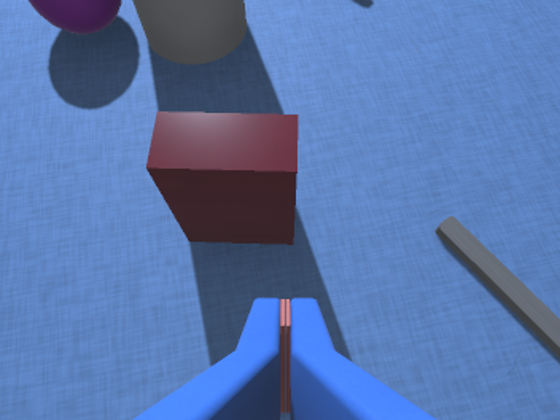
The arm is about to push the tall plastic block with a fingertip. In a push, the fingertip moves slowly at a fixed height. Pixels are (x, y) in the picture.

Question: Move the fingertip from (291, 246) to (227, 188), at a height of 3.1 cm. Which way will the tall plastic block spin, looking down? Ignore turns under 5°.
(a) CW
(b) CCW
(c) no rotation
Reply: b
